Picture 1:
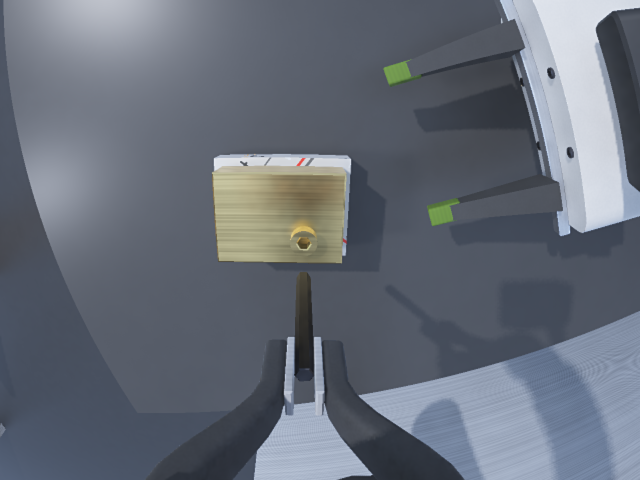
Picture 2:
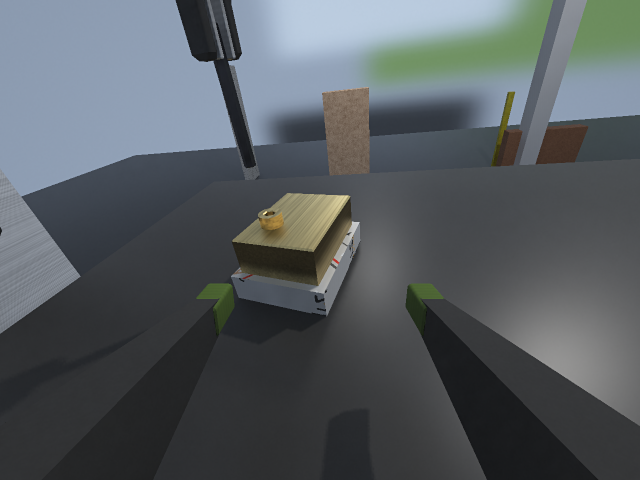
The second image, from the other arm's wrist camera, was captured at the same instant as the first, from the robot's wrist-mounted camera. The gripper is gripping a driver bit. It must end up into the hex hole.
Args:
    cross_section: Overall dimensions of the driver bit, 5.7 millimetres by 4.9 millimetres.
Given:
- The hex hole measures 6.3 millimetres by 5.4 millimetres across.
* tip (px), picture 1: [303, 277]
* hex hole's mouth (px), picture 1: [303, 243]
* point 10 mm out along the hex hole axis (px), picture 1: [303, 252]
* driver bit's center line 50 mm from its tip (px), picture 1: [304, 362]
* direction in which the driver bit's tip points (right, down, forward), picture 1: [-0.06, -0.42, 0.91]
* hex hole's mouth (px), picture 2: [269, 213]
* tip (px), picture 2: [250, 166]
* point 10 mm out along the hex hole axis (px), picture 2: [265, 195]
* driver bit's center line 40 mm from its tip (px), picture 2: [223, 70]
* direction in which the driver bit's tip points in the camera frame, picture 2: [0.14, 0.84, 0.52]
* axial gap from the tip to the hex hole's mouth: 0.0249 m
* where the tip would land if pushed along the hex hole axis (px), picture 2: [261, 212]
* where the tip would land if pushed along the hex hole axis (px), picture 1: [304, 253]
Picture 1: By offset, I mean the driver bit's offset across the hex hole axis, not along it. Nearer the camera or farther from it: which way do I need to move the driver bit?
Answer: Nearer the camera.
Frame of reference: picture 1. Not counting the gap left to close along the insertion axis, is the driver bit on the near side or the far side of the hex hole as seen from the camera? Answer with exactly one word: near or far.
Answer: far
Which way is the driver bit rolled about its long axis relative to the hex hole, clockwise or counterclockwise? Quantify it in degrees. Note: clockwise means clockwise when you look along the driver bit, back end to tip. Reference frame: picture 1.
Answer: counterclockwise, 1.7°
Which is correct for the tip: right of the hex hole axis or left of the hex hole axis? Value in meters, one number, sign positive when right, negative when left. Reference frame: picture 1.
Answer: 0.0002
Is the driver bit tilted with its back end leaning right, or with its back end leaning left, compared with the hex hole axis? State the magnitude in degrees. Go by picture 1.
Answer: right, 0.6°
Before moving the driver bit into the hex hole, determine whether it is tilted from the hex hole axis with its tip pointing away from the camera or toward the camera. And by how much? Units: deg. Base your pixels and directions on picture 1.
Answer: toward, 2.0°
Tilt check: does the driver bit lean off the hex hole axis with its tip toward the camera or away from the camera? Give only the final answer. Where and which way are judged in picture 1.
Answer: toward
